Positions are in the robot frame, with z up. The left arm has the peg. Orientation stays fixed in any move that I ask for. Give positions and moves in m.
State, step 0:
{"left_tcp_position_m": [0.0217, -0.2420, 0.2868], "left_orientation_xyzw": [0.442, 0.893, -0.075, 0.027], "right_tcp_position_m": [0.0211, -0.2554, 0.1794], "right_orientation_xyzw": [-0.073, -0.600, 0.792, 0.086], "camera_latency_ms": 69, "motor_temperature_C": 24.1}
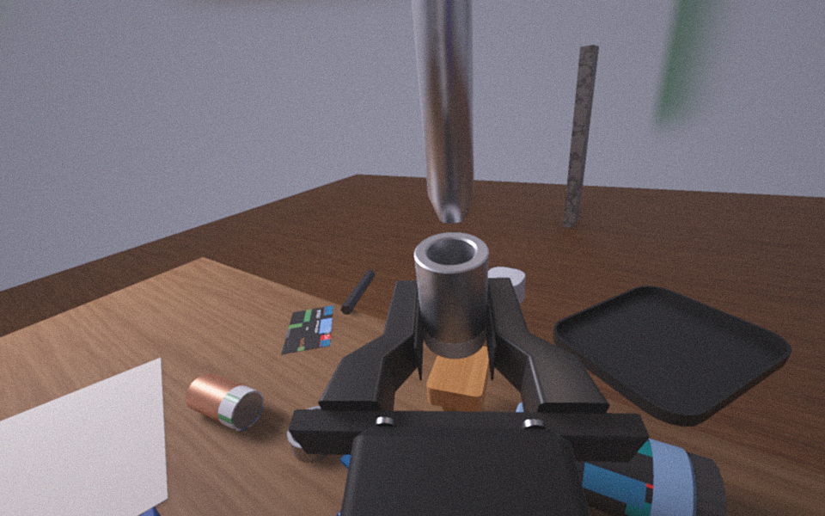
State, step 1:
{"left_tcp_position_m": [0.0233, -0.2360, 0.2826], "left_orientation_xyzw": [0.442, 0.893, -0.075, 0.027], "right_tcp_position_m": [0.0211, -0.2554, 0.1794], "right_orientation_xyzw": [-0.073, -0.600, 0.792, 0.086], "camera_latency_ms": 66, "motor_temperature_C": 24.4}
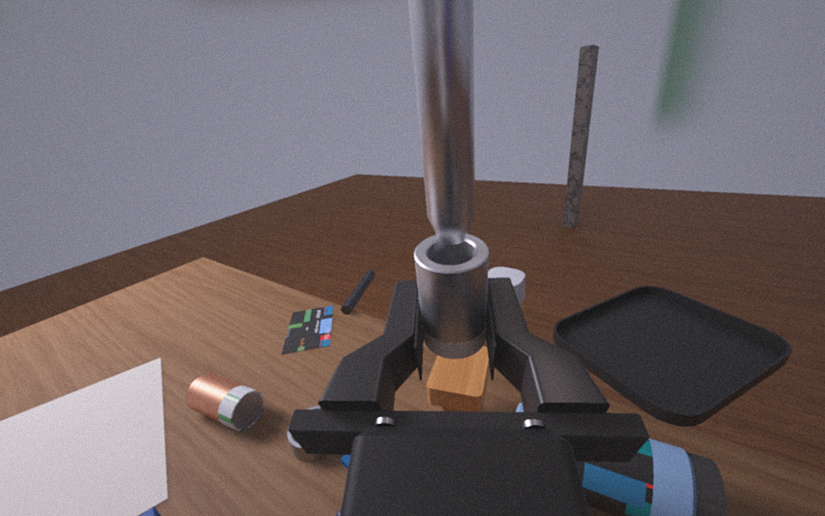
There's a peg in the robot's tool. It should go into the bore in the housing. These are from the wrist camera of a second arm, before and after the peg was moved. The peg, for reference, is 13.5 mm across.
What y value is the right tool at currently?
-0.2554 m

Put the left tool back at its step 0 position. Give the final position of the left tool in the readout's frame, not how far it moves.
[0.0217, -0.2420, 0.2868]
